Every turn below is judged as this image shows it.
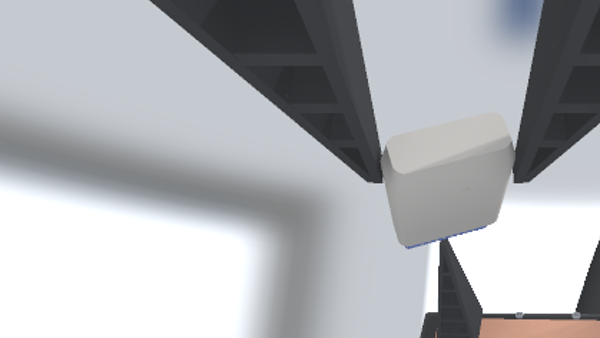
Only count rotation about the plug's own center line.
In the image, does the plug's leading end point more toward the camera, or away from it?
away
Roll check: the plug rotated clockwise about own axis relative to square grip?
no
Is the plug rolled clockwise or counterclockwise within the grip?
counterclockwise
